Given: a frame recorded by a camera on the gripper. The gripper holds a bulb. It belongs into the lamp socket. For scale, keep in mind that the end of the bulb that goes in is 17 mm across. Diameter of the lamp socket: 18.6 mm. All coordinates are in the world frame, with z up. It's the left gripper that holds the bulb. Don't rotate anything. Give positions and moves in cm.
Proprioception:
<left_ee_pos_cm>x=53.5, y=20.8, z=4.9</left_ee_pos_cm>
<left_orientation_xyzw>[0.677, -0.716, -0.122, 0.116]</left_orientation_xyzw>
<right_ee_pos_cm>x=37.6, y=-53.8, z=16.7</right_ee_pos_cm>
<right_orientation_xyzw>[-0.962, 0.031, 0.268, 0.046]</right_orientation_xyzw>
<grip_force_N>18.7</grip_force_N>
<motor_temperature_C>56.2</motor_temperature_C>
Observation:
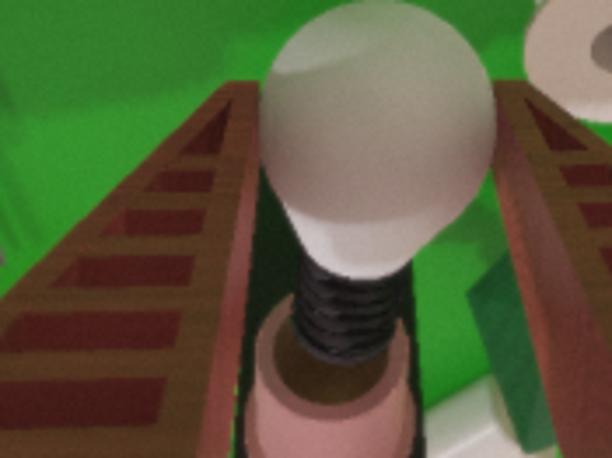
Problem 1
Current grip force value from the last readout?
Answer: 18.7 N
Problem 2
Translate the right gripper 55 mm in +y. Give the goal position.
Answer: x=37.6, y=-48.3, z=16.7
